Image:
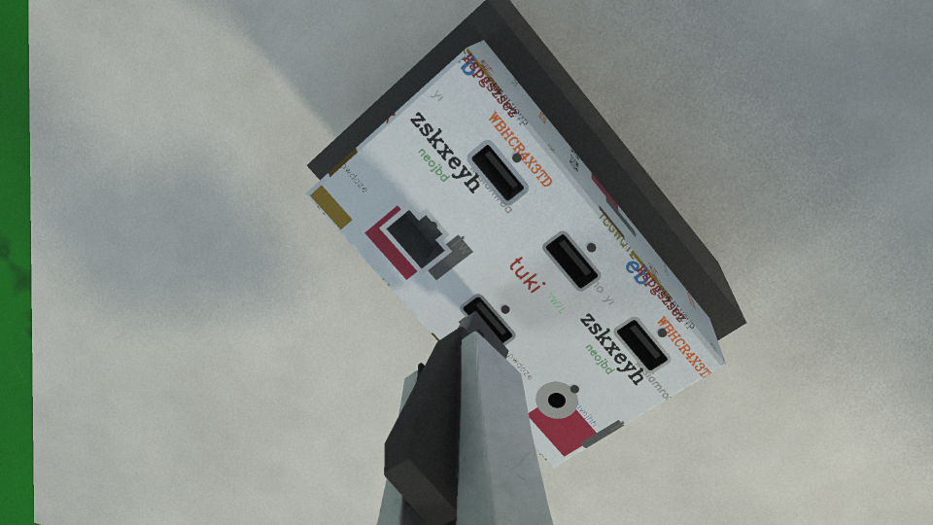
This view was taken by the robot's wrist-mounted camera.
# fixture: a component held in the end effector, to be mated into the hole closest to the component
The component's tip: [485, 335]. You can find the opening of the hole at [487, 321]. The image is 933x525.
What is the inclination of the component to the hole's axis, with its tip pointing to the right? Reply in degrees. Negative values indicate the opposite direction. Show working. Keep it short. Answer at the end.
Tip at [485, 335]
50 mm back along its center line: [426, 482]
If it were straight, that would be at [441, 474]
The difference has a component of 12.5 px to the left
At about 6.29 px/mm, that's 12.5 / 6.29 = 2.0 mm
Its tail end leans asin(2.0 / 50) = 2° that way, so its tip points to the right
So: 2

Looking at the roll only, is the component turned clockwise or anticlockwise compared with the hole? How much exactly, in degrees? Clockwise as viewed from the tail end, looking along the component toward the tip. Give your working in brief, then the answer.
Across its tip, its midline runs from [468, 315] to [501, 355]
Matched to the hole, that would run from [467, 315] to [502, 355]
So it's rolled about 2° clockwise
So: Clockwise, 2°

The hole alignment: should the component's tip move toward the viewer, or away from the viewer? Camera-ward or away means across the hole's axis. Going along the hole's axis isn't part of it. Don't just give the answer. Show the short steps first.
Tip at [485, 335], hole at [487, 321]
Gap along the axis ≈ 8.6 mm
Pushed straight in, it lands at [490, 319]
Its miss has a component of 3.0 px toward the viewer
Scale that way ≈ 3.85 px/mm
Offset = 3.0 / 3.85 = 0.8 mm
So: Away

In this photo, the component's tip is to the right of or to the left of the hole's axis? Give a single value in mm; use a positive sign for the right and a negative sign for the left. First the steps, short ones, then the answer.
Tip at [485, 335], hole at [487, 321]
Gap along the axis ≈ 8.6 mm
Pushed straight in, it lands at [490, 319]
Its miss has a component of 1.5 px to the right
Scale that way ≈ 4.28 px/mm
Offset = 1.5 / 4.28 = 0.4 mm
So: 0.4

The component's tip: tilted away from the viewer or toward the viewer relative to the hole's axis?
Toward
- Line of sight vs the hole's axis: 26°
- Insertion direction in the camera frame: [0.17, -0.34, 0.93]
